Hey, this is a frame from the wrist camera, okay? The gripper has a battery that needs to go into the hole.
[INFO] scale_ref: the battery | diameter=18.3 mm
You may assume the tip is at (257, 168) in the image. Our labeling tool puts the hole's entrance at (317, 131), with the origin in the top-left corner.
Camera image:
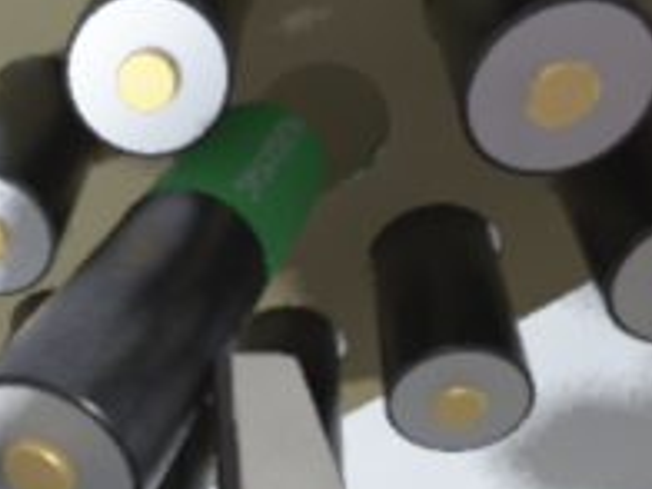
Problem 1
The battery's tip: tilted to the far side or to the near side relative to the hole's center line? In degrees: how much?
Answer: 4 degrees to the far side
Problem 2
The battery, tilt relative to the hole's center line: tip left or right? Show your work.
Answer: Tip at (257, 168)
50 mm back along its center line: (112, 369)
If it were straight, that would be at (234, 410)
The difference has a component of 121.9 px left
At about 10.43 px/mm, that's 121.9 / 10.43 = 11.7 mm
Its tail end leans asin(11.7 / 50) = 14° that way, so its tip points right
Answer: Right
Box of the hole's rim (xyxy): [248, 62, 389, 193]
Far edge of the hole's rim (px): (313, 193)
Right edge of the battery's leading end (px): (325, 173)
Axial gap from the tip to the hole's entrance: 12.7 mm
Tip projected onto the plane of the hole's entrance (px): (261, 128)
